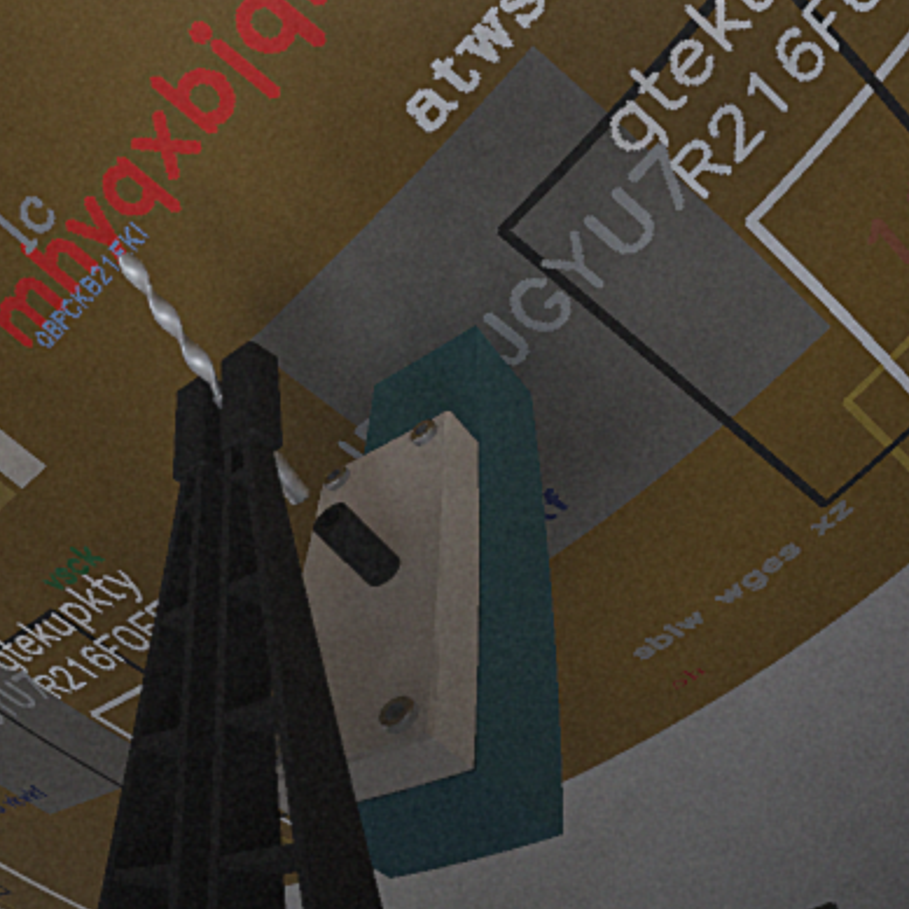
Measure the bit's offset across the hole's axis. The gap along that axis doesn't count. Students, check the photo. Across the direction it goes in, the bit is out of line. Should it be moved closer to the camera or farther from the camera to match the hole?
Farther

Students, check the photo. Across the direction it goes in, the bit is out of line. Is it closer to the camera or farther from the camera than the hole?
Closer

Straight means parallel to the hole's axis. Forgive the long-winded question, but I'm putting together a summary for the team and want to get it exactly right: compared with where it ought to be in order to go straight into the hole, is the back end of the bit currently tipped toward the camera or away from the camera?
Away

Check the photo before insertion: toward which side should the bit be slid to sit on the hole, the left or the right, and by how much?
The right, 1.2 mm

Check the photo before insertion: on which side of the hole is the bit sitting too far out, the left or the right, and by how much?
The left, 1.2 mm
